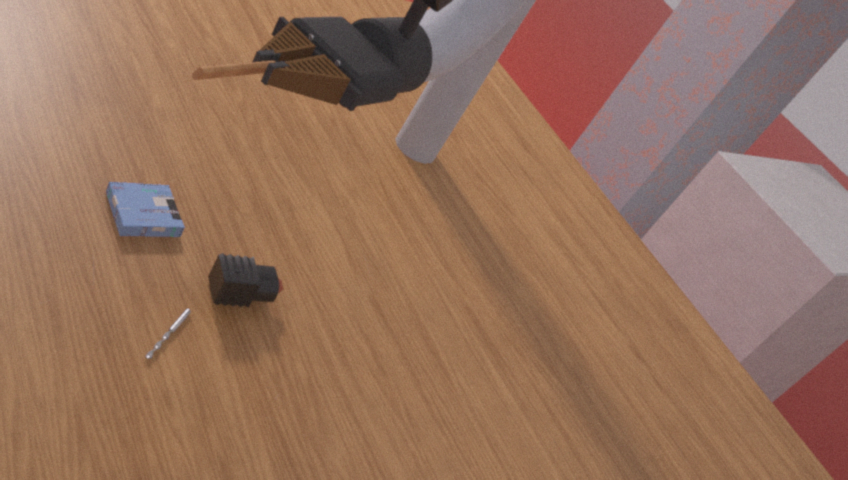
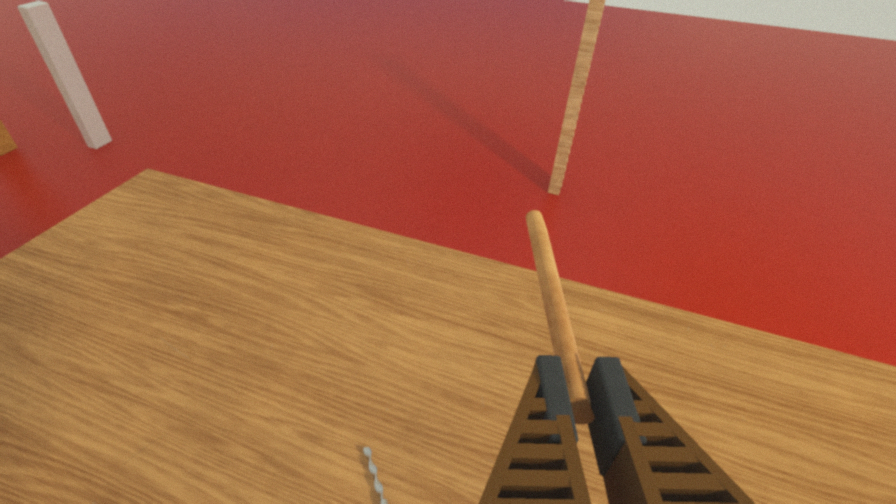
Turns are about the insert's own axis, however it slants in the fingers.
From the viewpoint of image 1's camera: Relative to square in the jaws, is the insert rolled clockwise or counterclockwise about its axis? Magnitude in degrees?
24.5 degrees clockwise
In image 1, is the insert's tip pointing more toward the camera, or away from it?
Toward
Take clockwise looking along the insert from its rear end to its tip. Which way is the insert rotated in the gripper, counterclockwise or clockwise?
Counterclockwise
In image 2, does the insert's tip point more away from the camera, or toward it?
Away
